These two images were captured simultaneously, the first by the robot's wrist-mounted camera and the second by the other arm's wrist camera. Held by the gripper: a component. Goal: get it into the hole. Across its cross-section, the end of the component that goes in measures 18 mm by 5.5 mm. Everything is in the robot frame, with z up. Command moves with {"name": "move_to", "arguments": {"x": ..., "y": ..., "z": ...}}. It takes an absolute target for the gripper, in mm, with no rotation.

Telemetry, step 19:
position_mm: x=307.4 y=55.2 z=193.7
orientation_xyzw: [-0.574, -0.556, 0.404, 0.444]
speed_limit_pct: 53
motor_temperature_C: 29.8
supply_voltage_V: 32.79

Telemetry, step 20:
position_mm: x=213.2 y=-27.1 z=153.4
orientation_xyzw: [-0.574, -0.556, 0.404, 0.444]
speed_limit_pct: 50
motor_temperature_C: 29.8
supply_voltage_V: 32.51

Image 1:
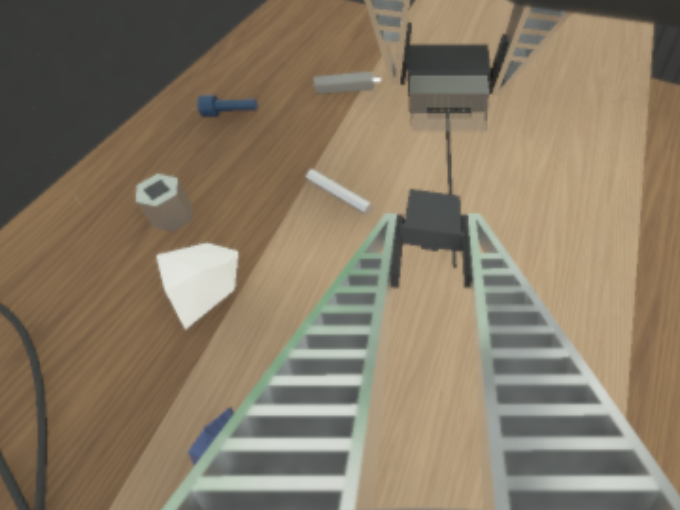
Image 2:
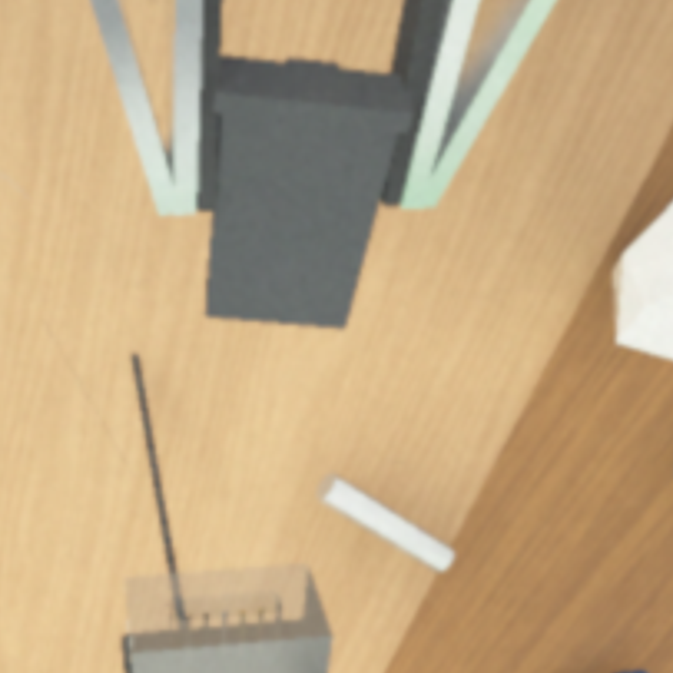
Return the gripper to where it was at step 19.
{"name": "move_to", "arguments": {"x": 307.4, "y": 55.2, "z": 193.7}}

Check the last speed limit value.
50%

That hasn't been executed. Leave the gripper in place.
{"name": "move_to", "arguments": {"x": 213.2, "y": -27.1, "z": 153.4}}
